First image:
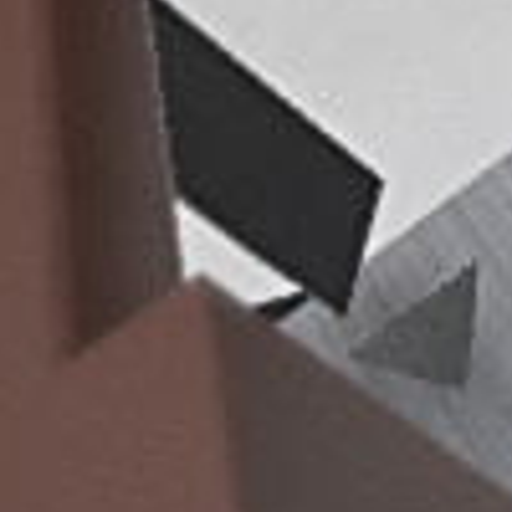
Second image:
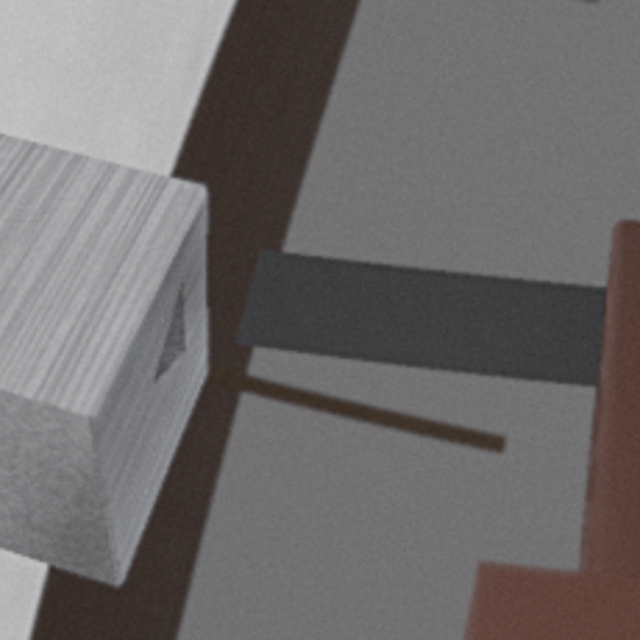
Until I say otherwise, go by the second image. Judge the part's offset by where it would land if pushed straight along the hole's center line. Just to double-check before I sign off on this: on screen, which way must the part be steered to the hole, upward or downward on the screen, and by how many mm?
Downward, 5.1 mm
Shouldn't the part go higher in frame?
No
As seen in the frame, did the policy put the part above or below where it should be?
Above
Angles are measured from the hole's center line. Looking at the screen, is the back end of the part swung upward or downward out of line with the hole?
upward
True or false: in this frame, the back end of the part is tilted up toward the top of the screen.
True
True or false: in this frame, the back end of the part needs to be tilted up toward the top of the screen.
False
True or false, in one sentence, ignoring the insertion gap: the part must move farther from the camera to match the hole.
False, it must not move farther from the camera.
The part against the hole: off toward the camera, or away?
away
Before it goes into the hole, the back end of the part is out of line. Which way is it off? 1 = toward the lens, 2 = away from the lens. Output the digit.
1
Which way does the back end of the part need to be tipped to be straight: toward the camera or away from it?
The back end needs to be tipped away from the camera.
